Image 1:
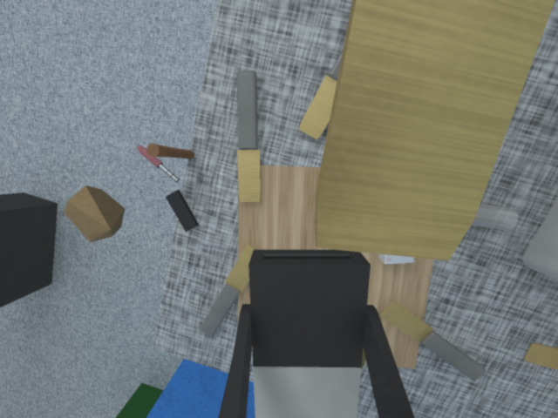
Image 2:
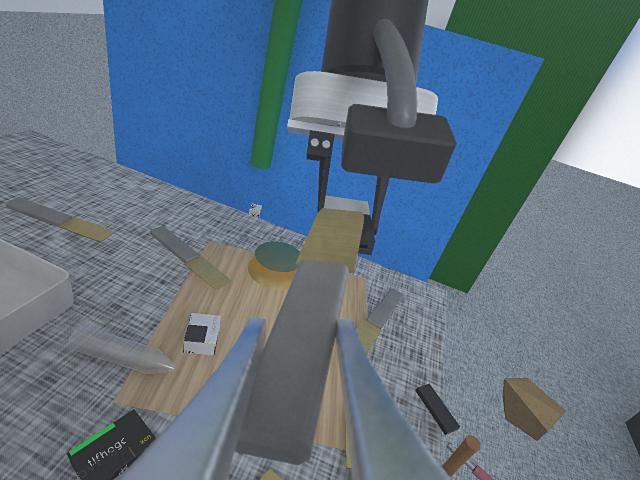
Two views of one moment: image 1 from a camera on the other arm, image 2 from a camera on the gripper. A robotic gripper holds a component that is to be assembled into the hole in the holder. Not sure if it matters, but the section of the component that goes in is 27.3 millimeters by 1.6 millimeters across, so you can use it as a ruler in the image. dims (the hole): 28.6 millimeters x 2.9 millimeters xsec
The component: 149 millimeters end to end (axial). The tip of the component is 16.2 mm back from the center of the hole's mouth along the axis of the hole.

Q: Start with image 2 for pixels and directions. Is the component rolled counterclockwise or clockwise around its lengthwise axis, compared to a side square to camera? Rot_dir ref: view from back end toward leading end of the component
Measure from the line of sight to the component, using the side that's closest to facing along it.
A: counterclockwise

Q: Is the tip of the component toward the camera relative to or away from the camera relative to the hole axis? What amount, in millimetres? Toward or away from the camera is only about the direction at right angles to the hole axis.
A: toward, 35 mm

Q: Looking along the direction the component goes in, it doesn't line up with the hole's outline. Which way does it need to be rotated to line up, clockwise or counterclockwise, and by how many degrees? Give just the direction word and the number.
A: clockwise 7

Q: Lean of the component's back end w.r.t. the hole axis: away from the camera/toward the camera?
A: toward

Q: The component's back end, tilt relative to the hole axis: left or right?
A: left

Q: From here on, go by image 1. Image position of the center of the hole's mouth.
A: (307, 256)

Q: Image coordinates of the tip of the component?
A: (384, 253)

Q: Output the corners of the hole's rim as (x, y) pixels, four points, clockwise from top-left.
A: (264, 254), (349, 254), (351, 258), (264, 258)

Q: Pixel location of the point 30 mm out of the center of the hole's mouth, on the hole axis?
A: (309, 164)

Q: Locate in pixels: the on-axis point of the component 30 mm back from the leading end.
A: (439, 56)

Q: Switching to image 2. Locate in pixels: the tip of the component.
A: (342, 210)

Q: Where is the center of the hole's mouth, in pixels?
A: (346, 244)

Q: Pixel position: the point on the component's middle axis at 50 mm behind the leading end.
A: (329, 253)

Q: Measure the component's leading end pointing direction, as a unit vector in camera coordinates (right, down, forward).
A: [0.18, -0.49, 0.85]

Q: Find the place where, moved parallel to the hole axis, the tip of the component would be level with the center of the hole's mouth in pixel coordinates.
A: (341, 199)

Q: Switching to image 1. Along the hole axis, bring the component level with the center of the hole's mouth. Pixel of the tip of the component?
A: (375, 333)

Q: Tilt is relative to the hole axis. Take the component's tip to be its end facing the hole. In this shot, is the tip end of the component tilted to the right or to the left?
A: It's tilted to the left.

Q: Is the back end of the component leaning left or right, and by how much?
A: Right, 9°
